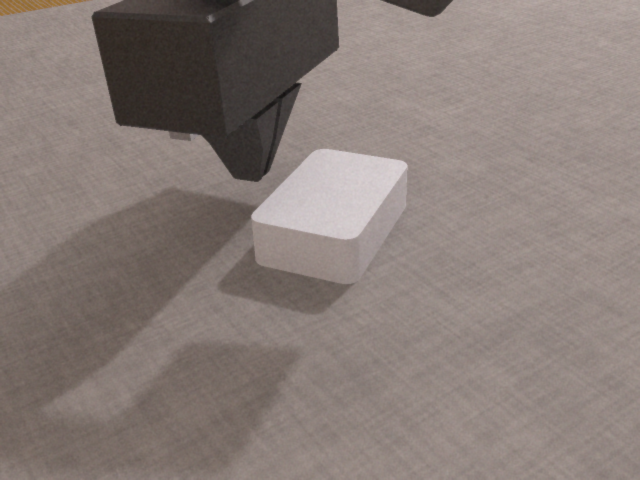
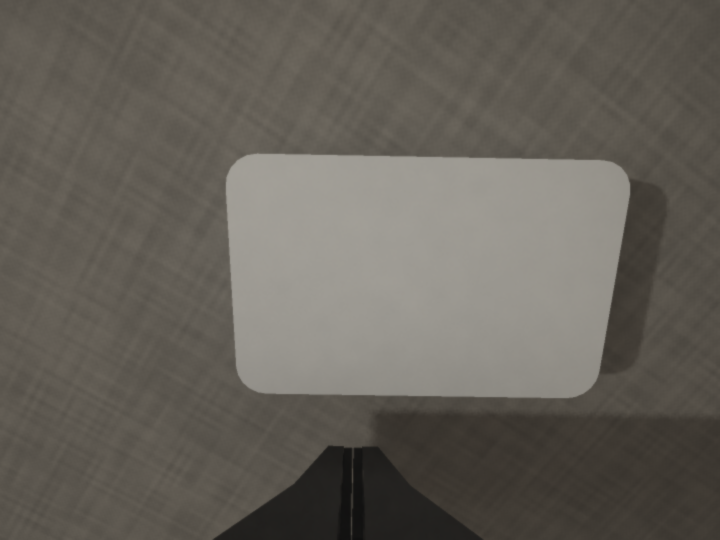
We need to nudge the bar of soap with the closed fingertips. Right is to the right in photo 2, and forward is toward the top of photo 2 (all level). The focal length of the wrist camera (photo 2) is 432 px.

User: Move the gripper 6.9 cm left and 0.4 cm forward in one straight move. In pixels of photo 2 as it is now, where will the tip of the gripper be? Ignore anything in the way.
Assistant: (79, 455)

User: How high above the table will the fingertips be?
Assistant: 1.4 cm

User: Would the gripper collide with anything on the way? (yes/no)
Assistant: no

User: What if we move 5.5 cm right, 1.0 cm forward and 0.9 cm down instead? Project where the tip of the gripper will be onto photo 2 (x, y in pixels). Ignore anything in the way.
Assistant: (556, 413)
